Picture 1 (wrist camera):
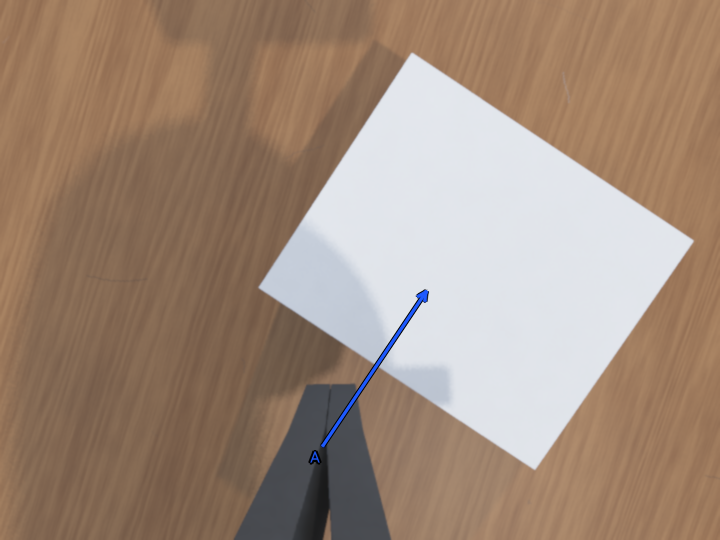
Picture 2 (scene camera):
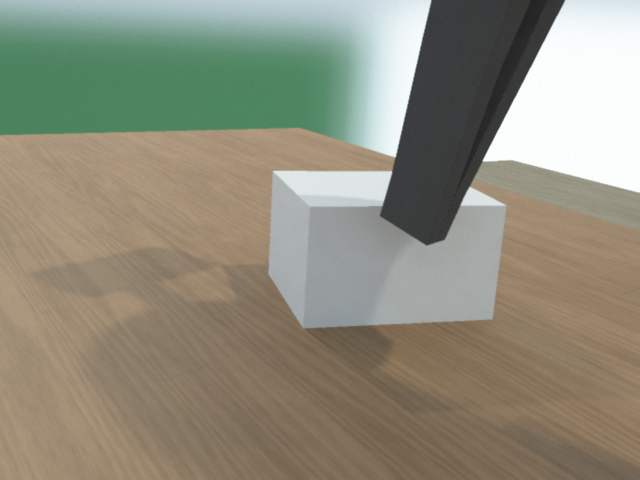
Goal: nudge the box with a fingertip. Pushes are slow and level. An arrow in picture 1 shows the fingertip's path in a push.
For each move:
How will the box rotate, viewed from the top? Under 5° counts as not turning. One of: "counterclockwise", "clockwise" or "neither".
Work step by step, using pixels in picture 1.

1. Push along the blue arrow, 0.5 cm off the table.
Center of mass: (456, 262)
Path: (322, 445) to (426, 291)
The line of the push goes through the center of mass.
That leaves almost no lever to turn it.
Answer: neither
